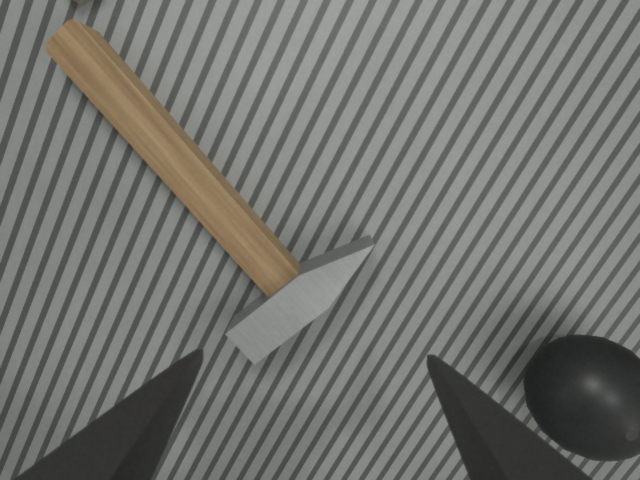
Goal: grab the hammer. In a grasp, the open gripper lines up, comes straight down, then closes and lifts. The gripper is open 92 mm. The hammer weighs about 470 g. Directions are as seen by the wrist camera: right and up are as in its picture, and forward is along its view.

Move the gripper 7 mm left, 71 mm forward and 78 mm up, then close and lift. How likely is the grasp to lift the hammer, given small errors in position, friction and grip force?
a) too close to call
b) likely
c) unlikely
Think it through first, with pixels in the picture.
Open fingertips: (225, 187) and (383, 191)
Their height above the table: 9 mm
Way in: a finger hits the hammer at (221, 185).
Answer: c

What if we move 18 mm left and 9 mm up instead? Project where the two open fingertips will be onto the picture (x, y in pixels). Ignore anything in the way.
(159, 332) and (383, 338)

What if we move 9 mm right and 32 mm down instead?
(224, 432) and (448, 437)

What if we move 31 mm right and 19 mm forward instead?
(283, 342) and (484, 347)

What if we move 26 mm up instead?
(203, 289) and (426, 295)

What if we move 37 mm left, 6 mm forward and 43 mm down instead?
(119, 451) and (335, 456)

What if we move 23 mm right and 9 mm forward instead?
(262, 348) and (474, 353)

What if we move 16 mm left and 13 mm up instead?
(163, 323) and (387, 328)

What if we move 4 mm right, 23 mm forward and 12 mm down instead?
(225, 365) and (422, 370)
